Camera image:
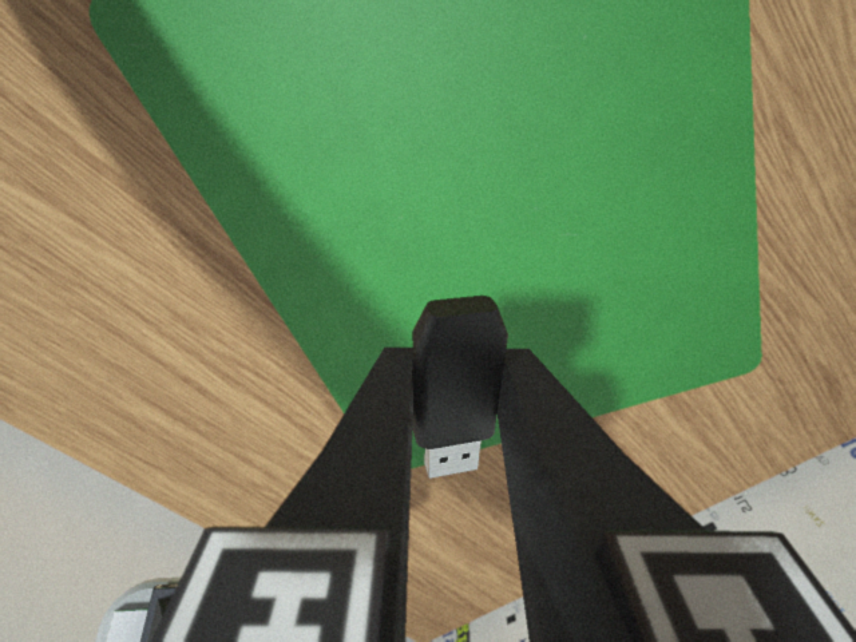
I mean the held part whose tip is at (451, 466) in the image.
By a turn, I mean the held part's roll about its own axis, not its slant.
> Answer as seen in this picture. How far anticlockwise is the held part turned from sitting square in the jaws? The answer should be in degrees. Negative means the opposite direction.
13

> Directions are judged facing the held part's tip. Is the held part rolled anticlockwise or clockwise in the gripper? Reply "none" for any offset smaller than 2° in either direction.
clockwise

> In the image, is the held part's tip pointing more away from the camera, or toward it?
away

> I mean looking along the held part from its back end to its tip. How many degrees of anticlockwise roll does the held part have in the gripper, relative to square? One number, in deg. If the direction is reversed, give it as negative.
13
